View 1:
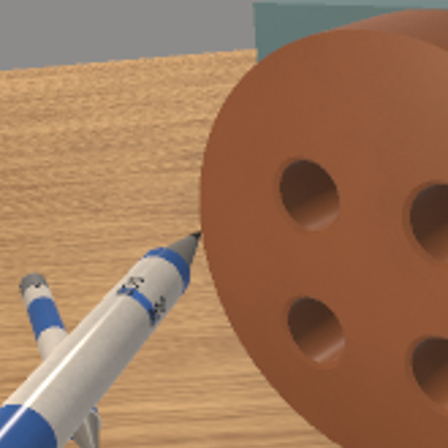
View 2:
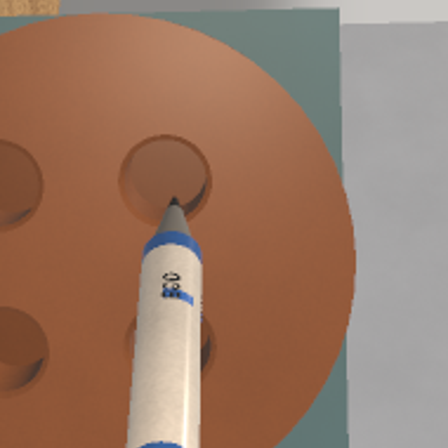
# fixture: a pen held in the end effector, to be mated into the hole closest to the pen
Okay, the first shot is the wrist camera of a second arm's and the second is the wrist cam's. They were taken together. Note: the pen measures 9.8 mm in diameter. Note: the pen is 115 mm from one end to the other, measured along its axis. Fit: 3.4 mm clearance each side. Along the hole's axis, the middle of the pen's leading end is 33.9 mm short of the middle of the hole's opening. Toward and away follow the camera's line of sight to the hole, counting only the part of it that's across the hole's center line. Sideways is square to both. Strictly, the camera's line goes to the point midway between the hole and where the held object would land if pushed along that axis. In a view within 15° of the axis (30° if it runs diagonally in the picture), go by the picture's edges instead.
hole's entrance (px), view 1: (305, 197)
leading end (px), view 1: (198, 233)
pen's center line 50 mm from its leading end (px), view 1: (86, 363)
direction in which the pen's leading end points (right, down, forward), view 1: [0.33, -0.33, 0.88]
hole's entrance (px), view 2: (165, 181)
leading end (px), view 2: (174, 198)
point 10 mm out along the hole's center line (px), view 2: (163, 187)
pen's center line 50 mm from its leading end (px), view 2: (166, 380)
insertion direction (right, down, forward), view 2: [-0.02, -0.05, 1.00]
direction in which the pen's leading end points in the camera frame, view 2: [-0.02, -0.45, 0.89]
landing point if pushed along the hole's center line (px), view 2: (179, 177)
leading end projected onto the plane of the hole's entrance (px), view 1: (302, 184)
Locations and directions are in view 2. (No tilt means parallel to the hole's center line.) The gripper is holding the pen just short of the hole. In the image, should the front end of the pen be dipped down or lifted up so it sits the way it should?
down
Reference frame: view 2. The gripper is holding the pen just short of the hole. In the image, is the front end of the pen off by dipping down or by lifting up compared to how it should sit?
up
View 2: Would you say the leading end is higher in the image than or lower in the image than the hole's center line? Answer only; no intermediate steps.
higher
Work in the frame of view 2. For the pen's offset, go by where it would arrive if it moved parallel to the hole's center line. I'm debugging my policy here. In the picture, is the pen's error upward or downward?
Upward
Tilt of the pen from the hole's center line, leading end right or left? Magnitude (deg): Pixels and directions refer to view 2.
0.0°
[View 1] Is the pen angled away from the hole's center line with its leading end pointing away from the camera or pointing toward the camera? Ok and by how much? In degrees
away, 20.7°
